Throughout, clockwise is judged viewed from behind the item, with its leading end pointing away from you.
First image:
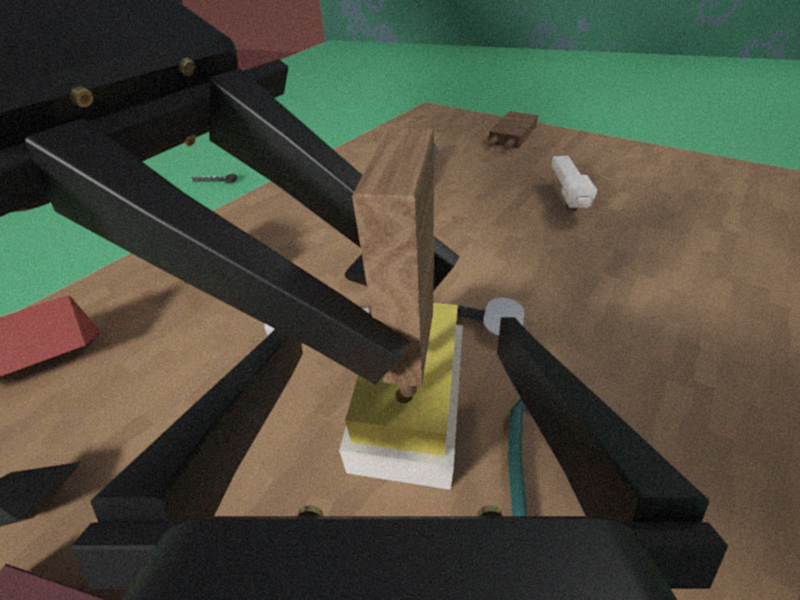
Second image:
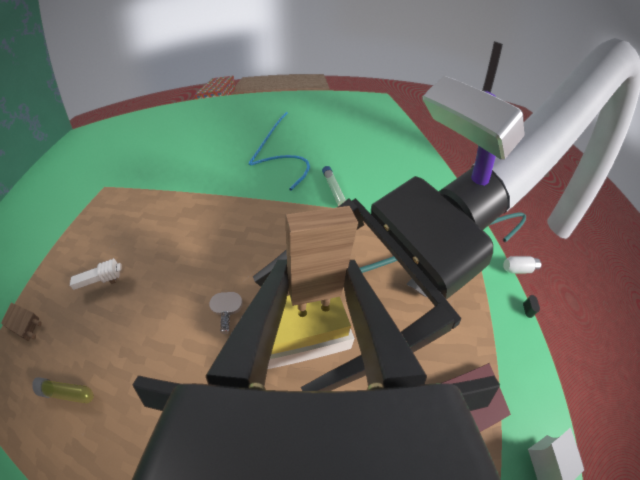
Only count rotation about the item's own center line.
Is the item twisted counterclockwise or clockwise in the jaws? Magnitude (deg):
Counterclockwise, 15°
